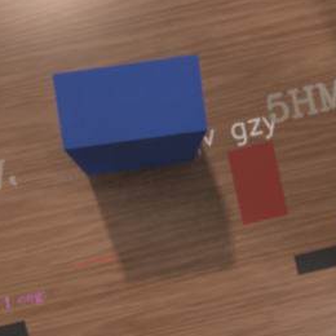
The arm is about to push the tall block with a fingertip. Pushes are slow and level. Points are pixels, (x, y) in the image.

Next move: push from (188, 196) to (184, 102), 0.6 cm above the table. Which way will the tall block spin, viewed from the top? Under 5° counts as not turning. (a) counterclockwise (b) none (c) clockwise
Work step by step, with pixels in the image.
In the image, it goes mostly up.
The center of mass is at (133, 124). Projected to the push's height, it's at (136, 139).
The push's line passes right of the center of mass.
Pushing up, right of the center of mass, turns it counterclockwise.
Answer: a
